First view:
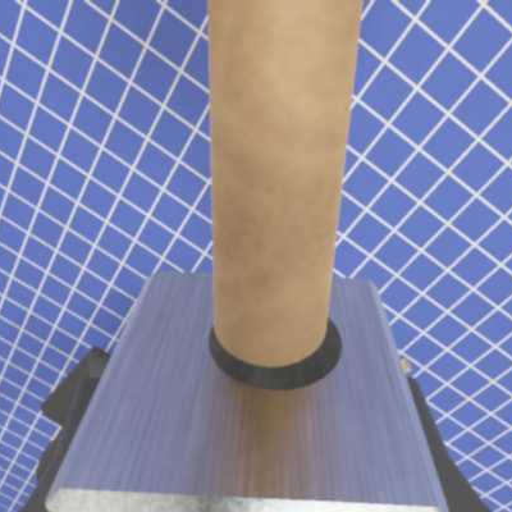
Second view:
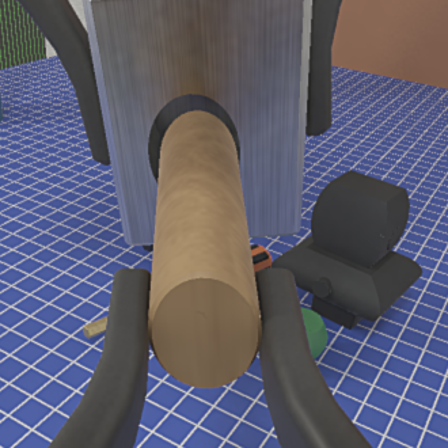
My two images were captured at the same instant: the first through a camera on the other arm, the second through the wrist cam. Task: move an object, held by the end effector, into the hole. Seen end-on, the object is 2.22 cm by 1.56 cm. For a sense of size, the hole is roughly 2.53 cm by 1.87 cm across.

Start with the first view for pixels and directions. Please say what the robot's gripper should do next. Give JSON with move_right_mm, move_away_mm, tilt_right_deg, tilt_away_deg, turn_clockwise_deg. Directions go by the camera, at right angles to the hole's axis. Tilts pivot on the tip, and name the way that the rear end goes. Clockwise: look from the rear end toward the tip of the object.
{"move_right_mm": 0.9, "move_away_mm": -1.0, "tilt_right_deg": 0, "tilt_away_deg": 0, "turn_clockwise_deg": 0}

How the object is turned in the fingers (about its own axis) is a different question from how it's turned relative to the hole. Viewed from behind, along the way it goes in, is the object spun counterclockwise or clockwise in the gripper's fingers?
counterclockwise

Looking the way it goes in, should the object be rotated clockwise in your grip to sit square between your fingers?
Yes
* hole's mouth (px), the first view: [275, 337]
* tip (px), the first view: [269, 326]
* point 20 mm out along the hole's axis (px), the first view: [282, 194]
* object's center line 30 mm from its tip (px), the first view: [280, 87]
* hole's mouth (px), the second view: [194, 154]
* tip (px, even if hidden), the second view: [198, 161]
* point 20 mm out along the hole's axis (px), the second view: [195, 206]
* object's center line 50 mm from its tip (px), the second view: [204, 333]
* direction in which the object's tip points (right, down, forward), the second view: [-0.01, -0.63, 0.77]
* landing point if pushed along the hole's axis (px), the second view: [198, 158]
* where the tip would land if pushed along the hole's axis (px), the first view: [269, 334]

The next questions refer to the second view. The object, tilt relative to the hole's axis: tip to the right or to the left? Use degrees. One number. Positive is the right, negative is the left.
0

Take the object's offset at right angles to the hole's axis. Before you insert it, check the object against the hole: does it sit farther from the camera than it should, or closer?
Farther

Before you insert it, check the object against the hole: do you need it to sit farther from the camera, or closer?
Closer
